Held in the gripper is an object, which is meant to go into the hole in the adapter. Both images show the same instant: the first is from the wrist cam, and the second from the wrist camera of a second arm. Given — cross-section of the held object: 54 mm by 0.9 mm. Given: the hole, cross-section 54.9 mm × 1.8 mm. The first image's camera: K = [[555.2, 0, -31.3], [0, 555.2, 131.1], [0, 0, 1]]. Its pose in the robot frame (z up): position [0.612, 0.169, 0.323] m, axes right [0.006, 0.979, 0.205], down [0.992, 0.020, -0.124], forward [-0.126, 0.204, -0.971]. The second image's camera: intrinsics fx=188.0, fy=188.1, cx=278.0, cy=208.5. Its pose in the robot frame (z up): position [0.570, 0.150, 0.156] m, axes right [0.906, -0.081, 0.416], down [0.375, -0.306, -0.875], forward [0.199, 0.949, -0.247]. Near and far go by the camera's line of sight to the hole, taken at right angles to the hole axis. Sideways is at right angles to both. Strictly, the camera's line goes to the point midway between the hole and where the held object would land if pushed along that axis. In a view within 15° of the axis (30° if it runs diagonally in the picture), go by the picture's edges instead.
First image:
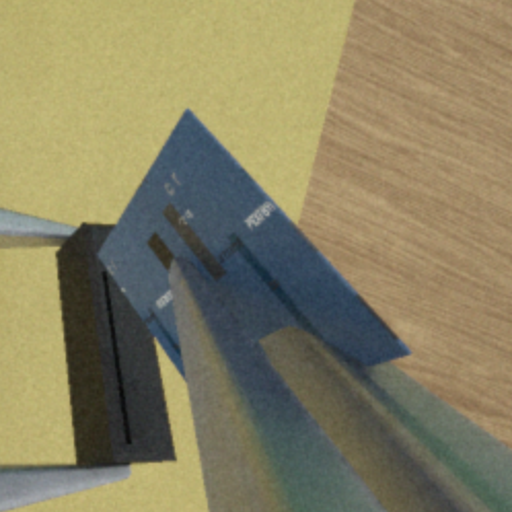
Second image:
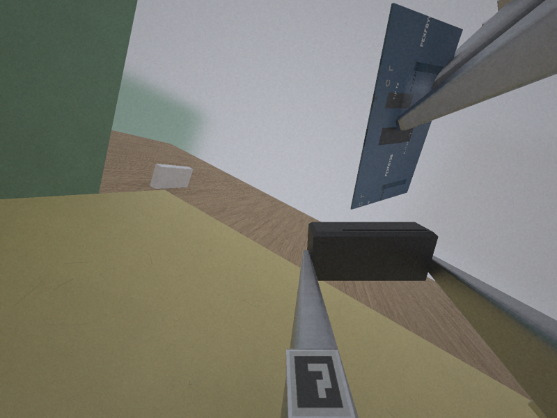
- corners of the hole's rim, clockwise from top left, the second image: [342, 229], [424, 229], [426, 230], [343, 230]
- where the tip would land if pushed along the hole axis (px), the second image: [376, 227]
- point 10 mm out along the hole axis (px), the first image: [128, 344]
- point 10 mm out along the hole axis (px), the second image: [387, 215]
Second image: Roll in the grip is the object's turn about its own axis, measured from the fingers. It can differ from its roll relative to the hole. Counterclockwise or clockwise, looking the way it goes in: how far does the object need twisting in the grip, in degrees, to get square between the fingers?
clockwise, 28 degrees
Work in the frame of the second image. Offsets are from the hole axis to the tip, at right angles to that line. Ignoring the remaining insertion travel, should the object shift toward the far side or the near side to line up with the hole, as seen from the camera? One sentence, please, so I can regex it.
It should shift toward the near side.
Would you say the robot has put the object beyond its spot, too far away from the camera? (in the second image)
Yes
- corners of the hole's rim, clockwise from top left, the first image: [102, 272], [106, 272], [131, 442], [126, 442]
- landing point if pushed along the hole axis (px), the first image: [123, 340]
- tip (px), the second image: [381, 200]
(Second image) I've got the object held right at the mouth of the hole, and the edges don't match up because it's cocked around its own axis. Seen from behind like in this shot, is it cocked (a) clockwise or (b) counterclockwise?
b
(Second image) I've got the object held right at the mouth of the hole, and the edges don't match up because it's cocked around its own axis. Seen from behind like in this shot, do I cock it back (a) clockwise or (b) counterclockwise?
a
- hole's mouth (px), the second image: [384, 229]
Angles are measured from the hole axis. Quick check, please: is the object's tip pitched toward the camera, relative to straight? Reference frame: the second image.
No
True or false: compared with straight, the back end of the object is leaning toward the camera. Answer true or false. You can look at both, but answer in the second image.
true
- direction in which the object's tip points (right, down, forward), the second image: [0.00, 0.89, 0.46]
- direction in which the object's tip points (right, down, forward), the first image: [-0.02, 0.53, 0.85]
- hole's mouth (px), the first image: [115, 351]
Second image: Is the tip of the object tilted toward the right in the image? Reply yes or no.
no
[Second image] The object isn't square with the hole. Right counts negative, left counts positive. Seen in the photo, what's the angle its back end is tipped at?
-5°
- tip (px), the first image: [149, 327]
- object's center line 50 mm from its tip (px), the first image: [210, 277]
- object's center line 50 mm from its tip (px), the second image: [405, 112]
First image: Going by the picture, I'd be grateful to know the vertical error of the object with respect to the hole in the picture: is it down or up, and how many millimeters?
Up, 1.8 mm
